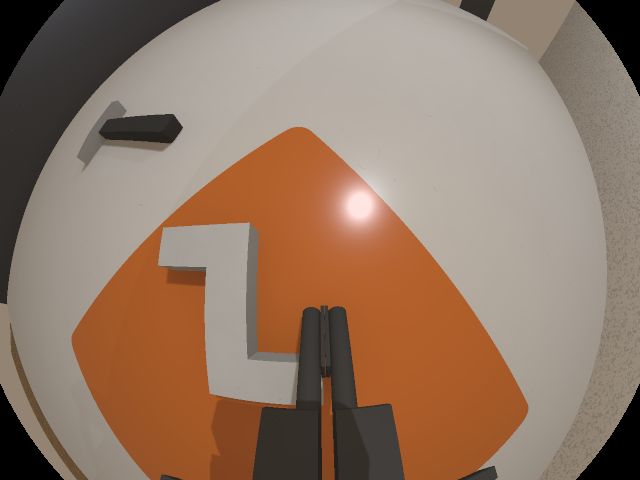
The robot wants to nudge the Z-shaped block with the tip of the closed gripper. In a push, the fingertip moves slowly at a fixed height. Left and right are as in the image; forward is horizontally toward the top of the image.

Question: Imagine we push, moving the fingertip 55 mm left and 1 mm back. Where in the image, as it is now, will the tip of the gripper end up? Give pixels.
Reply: (228, 309)

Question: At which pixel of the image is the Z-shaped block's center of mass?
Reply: (231, 311)

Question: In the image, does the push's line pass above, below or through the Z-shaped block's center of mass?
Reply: Through it

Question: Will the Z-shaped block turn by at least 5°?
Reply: No.
